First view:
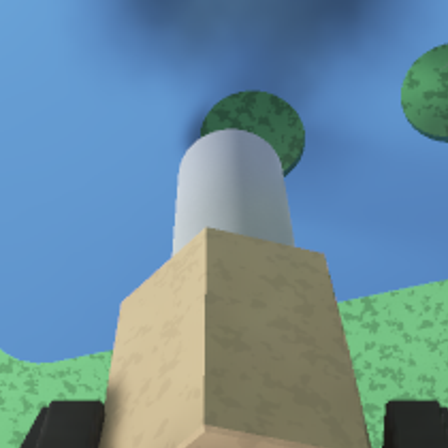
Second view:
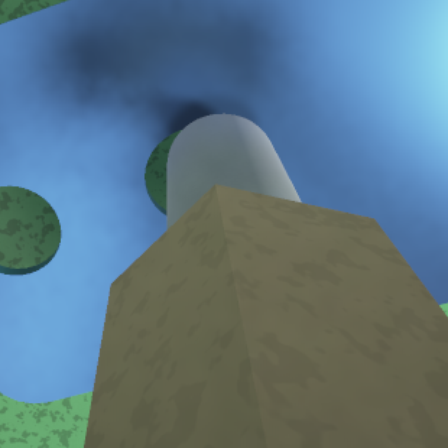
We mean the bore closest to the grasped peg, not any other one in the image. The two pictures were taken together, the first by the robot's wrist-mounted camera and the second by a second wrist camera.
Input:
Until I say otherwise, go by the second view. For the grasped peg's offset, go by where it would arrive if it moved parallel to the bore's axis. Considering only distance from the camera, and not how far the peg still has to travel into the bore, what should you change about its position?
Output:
Move it farther from the camera
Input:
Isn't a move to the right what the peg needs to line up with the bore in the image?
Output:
No
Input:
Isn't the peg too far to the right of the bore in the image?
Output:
Yes
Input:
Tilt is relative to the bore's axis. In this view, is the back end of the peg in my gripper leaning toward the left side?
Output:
Yes
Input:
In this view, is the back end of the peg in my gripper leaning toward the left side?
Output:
Yes
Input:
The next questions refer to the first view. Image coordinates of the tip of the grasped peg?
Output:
x=230, y=177
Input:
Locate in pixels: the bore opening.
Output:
x=252, y=139
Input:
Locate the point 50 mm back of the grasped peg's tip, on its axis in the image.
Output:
x=236, y=299
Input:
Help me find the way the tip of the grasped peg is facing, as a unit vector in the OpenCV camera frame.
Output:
[-0.05, -0.37, 0.93]
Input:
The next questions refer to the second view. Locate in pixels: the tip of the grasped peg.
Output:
x=220, y=165
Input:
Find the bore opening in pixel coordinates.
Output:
x=196, y=177
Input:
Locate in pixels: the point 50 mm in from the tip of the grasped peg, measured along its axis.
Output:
x=249, y=284
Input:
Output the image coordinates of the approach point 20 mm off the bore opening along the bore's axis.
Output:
x=205, y=211
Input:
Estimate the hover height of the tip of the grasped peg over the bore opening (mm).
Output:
8.2 mm
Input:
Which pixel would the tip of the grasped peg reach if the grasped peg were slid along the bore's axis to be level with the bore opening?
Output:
x=216, y=153
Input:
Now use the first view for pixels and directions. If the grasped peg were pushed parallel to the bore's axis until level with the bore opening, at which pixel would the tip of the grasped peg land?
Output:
x=231, y=162
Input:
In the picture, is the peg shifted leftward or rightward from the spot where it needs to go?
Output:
It's shifted leftward.
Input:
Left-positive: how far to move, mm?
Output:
-4.8 mm
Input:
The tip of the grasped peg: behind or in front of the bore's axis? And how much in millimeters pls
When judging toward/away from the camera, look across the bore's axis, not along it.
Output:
behind, 6.1 mm
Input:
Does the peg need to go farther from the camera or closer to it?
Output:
Closer to the camera, by 6.1 mm.
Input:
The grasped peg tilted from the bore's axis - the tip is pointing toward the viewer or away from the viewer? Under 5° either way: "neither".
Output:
neither
